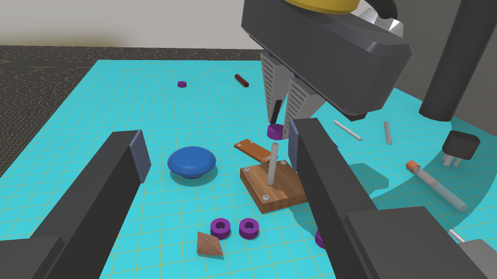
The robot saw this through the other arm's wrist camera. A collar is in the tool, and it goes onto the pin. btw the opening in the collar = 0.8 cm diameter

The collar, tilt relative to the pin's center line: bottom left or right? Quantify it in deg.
0°

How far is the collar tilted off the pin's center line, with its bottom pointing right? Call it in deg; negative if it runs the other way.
0
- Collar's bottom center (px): (276, 135)
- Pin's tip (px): (275, 143)
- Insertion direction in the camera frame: [-0.07, 0.86, 0.50]
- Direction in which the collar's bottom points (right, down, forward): [-0.06, 0.86, 0.50]
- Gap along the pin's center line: 0.0085 m
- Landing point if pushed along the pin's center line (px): (275, 143)
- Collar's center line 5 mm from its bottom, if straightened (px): (276, 130)
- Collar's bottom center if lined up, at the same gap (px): (276, 135)
